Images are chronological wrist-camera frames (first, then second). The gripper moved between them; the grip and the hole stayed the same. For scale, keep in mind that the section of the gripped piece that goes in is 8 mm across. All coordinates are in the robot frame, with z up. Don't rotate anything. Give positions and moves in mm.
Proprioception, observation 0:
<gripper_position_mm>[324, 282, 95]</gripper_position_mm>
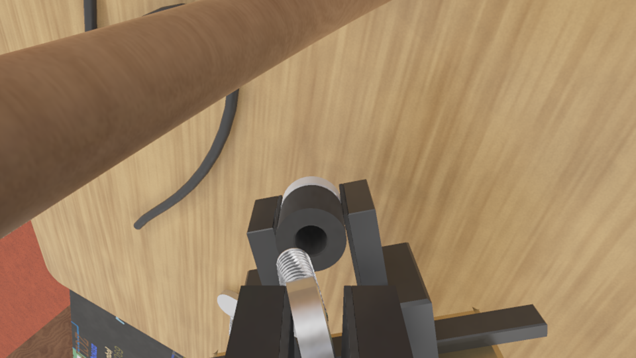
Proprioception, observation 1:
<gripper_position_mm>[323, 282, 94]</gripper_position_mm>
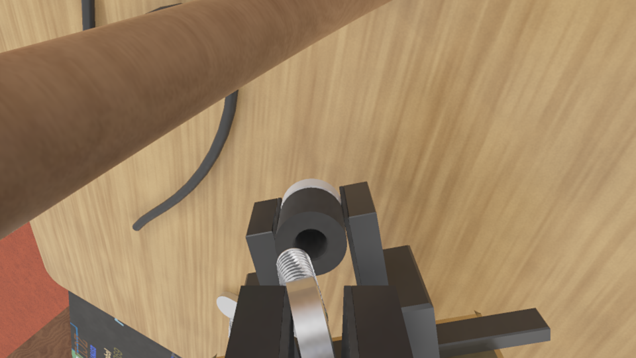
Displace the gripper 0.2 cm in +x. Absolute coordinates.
[325, 282, 94]

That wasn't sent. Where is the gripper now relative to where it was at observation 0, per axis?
[-1, 0, -1]

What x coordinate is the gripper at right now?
323 mm
